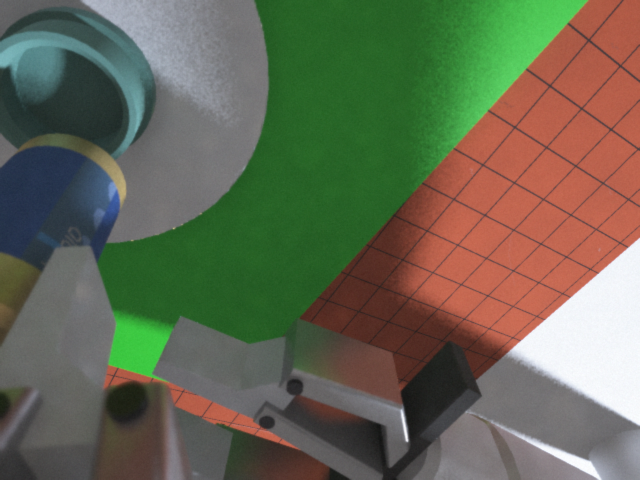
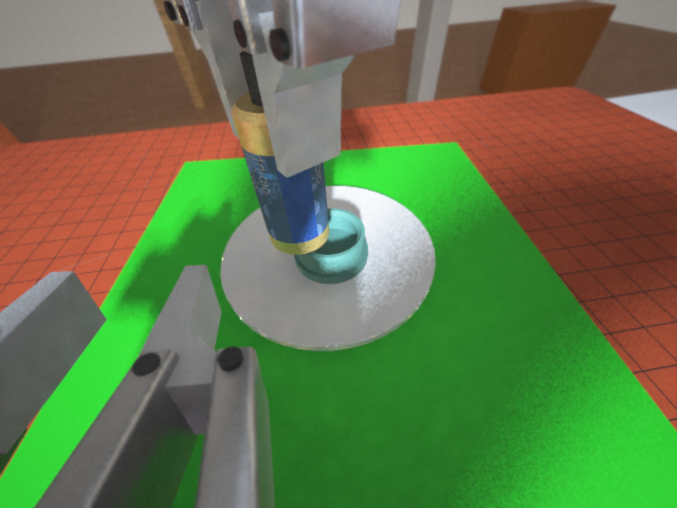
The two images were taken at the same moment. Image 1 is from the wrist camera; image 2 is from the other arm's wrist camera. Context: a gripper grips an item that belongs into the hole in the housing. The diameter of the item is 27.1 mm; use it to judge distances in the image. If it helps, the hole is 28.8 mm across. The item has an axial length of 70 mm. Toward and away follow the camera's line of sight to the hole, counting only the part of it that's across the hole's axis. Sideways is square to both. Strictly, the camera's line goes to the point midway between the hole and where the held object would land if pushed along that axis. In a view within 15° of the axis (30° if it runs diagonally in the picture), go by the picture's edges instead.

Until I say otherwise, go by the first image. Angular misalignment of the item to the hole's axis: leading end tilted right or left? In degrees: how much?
1° right
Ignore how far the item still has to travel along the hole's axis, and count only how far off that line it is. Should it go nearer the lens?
Yes
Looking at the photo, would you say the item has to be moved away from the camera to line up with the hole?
No
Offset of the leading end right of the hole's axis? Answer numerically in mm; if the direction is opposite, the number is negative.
12.0
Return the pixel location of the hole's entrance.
(61, 107)
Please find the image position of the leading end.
(73, 178)
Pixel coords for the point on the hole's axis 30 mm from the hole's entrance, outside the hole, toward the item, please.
(10, 162)
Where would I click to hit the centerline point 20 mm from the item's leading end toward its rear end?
(44, 221)
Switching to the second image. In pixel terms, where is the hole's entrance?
(329, 230)
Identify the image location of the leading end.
(300, 236)
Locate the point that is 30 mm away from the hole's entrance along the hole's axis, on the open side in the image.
(324, 179)
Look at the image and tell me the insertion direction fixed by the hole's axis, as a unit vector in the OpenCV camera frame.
[0.04, 0.67, 0.74]
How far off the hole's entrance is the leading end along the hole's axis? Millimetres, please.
7.4 mm
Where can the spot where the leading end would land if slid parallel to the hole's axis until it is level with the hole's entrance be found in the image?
(302, 247)
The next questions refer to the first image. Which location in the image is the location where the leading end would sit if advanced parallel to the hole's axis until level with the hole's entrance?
(81, 165)
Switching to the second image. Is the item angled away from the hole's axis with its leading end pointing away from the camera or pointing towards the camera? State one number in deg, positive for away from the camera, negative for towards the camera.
-1
